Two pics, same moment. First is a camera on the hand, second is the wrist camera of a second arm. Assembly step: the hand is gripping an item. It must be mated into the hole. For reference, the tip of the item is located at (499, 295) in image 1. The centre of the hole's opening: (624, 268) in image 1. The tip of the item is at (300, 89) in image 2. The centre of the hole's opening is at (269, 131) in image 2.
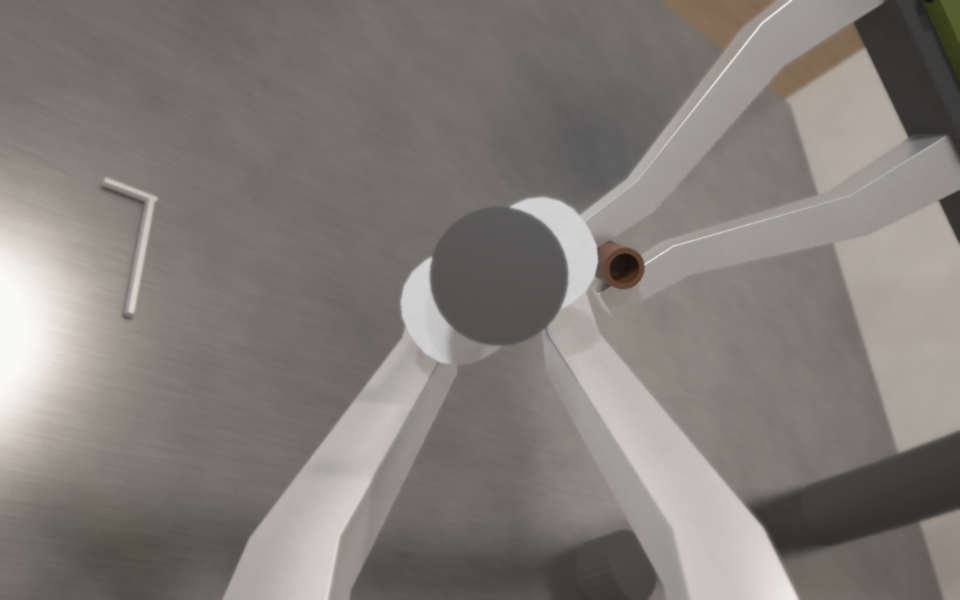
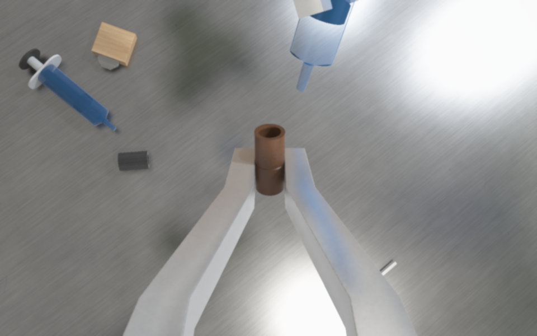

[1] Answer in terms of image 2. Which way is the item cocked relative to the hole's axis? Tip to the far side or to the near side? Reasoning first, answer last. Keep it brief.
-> Tip at (300, 89)
20 mm back along its center line: (316, 39)
If it were straight, that would be at (302, 38)
The difference has a component of 0.8 px to the far side
At about 1.06 px/mm, that's 0.8 / 1.06 = 0.8 mm
Its back end leans asin(0.8 / 20) = 2° that way, so its tip points to the near side
Answer: Near side
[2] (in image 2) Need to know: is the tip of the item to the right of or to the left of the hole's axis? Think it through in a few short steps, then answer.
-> Tip at (300, 89), hole at (269, 131)
Gap along the axis ≈ 0.7 mm
Pushed straight in, it lands at (300, 90)
Its miss has a component of 29.4 px right
Scale that way ≈ 2.78 px/mm
Offset = 29.4 / 2.78 = 10.6 mm
Answer: Right
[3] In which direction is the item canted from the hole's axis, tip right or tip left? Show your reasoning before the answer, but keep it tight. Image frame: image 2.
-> Tip at (300, 89)
20 mm back along its center line: (316, 39)
If it were straight, that would be at (302, 38)
The difference has a component of 14.4 px right
At about 2.79 px/mm, that's 14.4 / 2.79 = 5.2 mm
Its back end leans asin(5.2 / 20) = 15° that way, so its tip points left
Answer: Left
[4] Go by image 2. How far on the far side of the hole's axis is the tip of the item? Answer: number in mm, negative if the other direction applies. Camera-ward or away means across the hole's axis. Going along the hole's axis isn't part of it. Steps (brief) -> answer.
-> Image 2: tip at (300, 89), hole at (269, 131)
Image 1: tip at (499, 295), hole at (624, 268)
Let g be the gap along the axis, d the offset away from image 2's camera, and s the offset to the right in image 2
s ≈ 10.6 mm
In image 2 it looks 16.3 mm out along the axis: 0.85 g + 0.53 d - 0.02 s = 16.3
In image 1 it looks 18.5 mm across the axis (down is positive): 0.82 d - 0.57 s = 18.5
Solving: g = 0.8 mm, d = 29.9 mm
Answer: +29.9
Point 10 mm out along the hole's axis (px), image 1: (637, 274)
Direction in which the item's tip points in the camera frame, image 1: [0.02, 0.02, 1.00]
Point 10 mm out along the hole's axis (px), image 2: (269, 105)
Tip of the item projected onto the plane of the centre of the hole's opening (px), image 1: (499, 295)
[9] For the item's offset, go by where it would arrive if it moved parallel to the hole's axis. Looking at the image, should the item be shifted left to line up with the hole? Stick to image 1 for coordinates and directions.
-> No
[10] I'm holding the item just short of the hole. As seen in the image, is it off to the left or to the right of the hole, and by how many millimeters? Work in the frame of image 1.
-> To the left, 31.3 mm
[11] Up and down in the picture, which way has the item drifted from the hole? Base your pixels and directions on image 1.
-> Down
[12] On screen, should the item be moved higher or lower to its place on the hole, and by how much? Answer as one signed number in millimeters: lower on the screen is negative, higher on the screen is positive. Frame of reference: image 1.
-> +5.8 mm
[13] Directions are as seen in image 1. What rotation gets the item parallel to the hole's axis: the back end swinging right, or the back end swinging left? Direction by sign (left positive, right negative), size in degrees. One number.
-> -9
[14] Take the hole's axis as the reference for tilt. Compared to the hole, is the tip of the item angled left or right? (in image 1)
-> Right.
